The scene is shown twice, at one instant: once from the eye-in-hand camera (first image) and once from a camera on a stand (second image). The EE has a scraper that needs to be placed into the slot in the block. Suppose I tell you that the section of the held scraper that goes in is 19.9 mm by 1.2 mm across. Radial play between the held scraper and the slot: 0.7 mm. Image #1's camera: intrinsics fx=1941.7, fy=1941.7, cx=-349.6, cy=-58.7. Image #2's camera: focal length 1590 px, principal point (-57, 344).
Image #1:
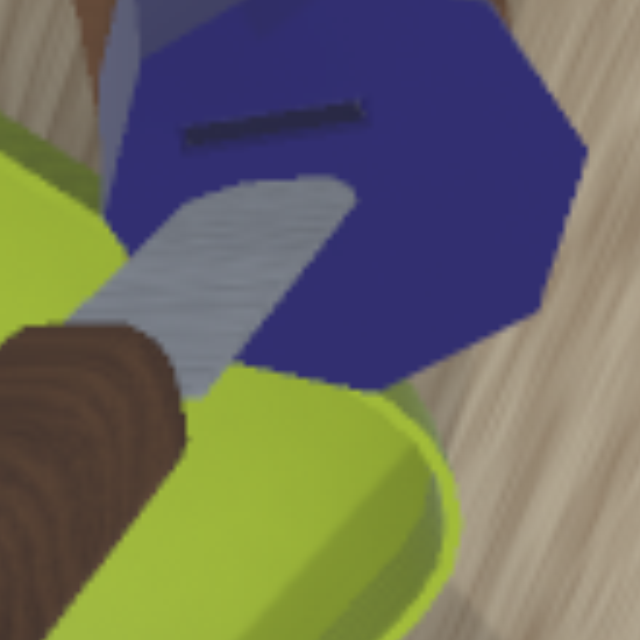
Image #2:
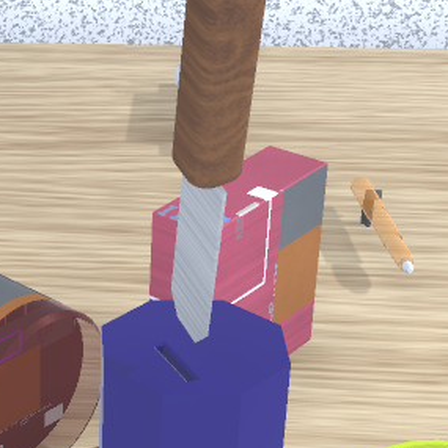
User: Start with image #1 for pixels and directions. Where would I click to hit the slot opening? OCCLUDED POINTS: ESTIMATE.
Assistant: (274, 126)
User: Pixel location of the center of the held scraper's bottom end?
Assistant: (287, 181)
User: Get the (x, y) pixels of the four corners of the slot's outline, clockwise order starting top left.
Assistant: (185, 130), (361, 103), (364, 122), (188, 148)
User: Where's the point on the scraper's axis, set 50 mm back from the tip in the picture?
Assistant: (154, 329)
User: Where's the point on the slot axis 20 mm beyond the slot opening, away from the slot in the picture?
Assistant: (290, 189)
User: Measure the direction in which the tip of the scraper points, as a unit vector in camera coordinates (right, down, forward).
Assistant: [0.53, -0.19, 0.82]
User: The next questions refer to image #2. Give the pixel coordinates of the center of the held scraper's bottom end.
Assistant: (187, 329)
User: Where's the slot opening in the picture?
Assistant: (175, 361)
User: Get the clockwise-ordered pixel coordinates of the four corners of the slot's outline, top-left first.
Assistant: (155, 344), (163, 342), (196, 378), (188, 380)
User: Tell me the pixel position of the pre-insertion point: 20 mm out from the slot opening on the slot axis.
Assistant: (178, 301)
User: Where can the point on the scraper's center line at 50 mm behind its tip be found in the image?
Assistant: (200, 211)
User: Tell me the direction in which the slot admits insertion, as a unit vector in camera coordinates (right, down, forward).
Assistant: [0.03, 0.86, 0.52]
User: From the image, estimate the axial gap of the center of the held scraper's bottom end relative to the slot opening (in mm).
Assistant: 10 mm
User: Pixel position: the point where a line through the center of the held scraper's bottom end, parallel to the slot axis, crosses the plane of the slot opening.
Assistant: (185, 358)
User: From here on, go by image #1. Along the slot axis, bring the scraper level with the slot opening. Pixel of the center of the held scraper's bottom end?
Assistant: (279, 150)
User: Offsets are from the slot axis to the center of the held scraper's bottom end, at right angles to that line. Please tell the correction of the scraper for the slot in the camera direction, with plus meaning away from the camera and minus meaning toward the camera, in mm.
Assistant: -3 mm
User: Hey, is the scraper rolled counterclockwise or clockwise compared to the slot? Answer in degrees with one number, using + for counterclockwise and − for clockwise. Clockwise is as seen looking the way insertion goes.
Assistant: 2
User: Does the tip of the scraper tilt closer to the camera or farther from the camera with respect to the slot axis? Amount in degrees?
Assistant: Farther, 9°
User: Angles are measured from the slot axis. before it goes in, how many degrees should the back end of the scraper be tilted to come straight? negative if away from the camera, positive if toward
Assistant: -9°
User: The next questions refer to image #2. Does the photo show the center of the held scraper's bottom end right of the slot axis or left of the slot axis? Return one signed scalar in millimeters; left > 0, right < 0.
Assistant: -3
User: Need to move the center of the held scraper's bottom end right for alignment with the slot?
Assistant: No
